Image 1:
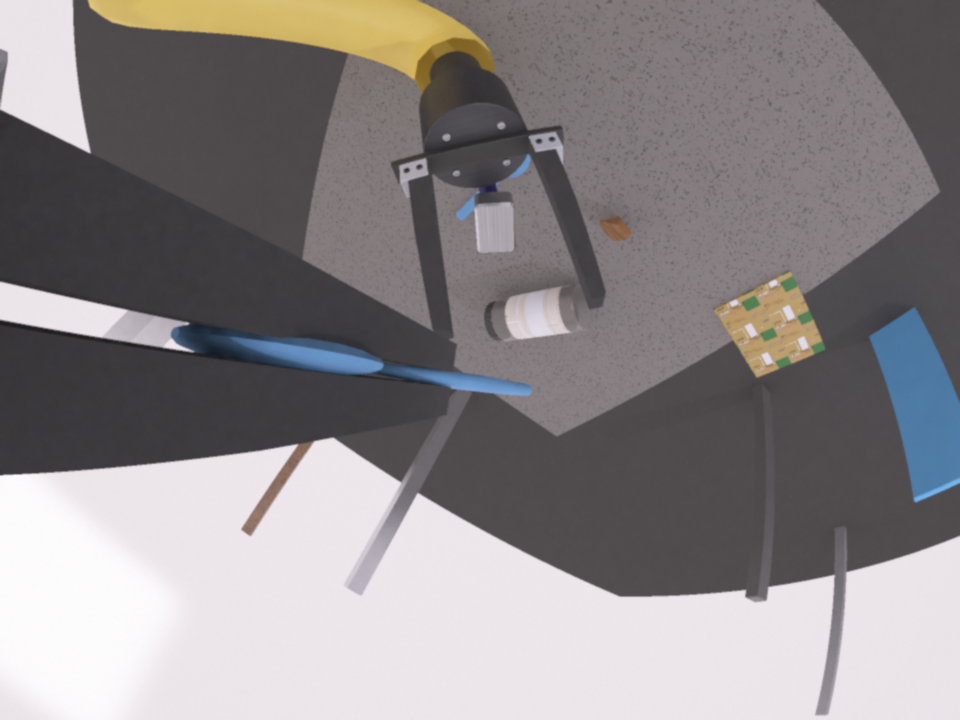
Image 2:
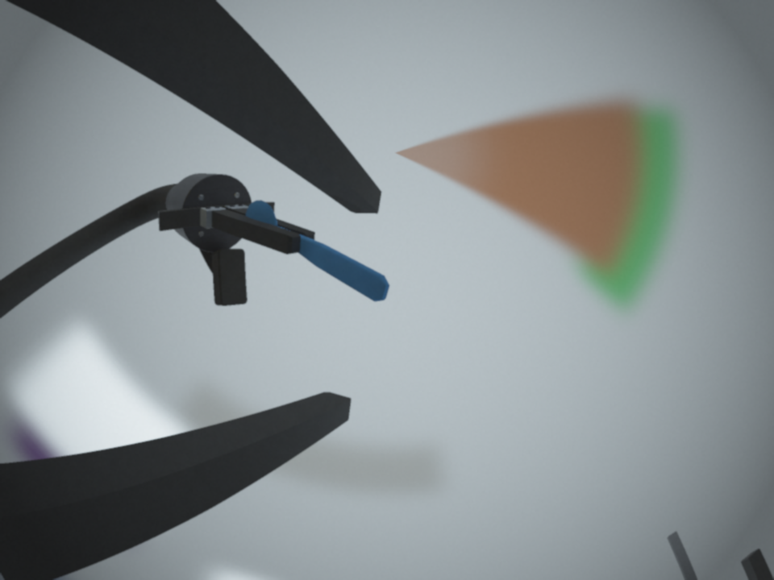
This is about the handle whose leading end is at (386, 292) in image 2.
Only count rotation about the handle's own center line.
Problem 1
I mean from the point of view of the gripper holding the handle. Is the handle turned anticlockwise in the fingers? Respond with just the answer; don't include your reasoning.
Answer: Yes
